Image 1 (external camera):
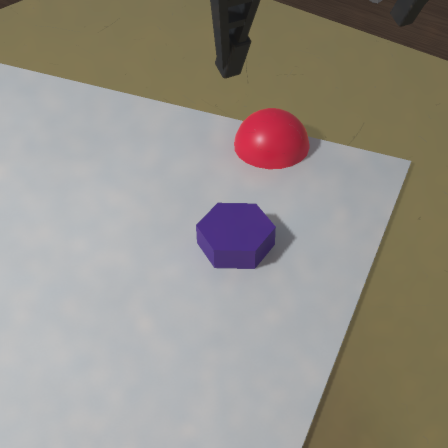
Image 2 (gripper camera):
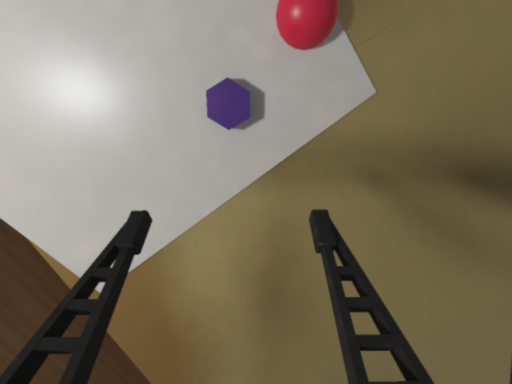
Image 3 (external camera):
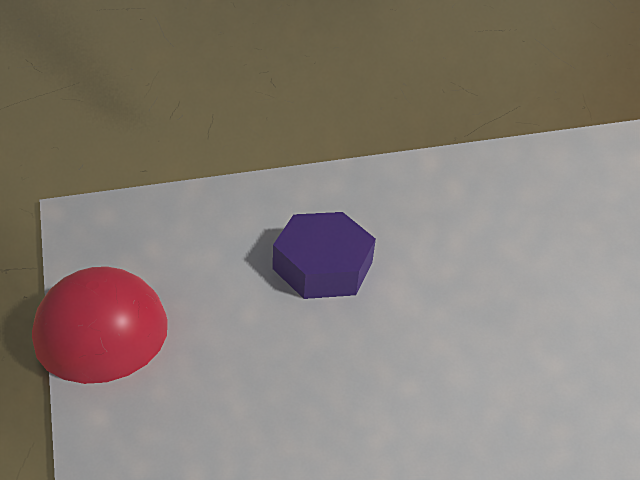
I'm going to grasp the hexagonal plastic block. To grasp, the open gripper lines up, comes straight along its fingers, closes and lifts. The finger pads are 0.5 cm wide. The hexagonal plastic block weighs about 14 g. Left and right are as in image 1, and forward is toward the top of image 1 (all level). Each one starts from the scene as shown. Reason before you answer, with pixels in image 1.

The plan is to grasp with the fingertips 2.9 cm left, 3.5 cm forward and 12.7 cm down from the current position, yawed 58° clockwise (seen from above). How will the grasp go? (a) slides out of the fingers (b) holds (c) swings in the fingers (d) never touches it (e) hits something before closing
Open fingertips: (184, 210) and (296, 252)
Their height above the table: 0.7 cm
Way in: clear.
The fingers overlap it by 0.8 cm from their tips.
Width at the pads: 3.6 cm
Once gripped, the pads press on it head-on.
Weight: about 14 g
Center of mass: (235, 235)
The pads can hold that.
Answer: b

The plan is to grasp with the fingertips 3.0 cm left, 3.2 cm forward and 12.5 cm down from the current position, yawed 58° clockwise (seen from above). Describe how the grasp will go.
Open fingertips: (181, 212) and (294, 254)
Their height above the table: 0.8 cm
Way in: clear.
The fingers overlap it by 0.7 cm from their tips.
Width at the pads: 3.6 cm
Once gripped, the pads press on it head-on.
Weight: about 14 g
Center of mass: (235, 235)
The pads can hold that.
Answer: It's held firmly, and lifts cleanly.

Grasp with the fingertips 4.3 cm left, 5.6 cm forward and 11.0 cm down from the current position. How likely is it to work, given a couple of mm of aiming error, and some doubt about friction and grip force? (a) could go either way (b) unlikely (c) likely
Open fingertips: (153, 201) and (264, 162)
Their height above the table: 2.3 cm
Way in: clear.
Between the pads: nothing. They close 2.1 cm to the side of it.
Answer: b

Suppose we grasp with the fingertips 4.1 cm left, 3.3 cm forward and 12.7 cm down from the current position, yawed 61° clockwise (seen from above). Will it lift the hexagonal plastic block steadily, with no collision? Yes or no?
Open fingertips: (163, 210) and (270, 257)
Their height above the table: 0.7 cm
Way in: clear.
The fingers overlap it by 0.8 cm from their tips.
Width at the pads: 3.6 cm
Once gripped, the pads press on it head-on.
Weight: about 14 g
Center of mass: (235, 235)
The pads can hold that.
Answer: Yes

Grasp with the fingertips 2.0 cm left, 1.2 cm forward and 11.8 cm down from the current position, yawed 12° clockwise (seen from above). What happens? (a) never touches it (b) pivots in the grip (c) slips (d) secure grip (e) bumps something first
Open fingertips: (190, 264) and (319, 235)
Their height above the table: 1.5 cm
Way in: clear.
Between the pads: nothing. They close 0.2 cm short of it.
Answer: a
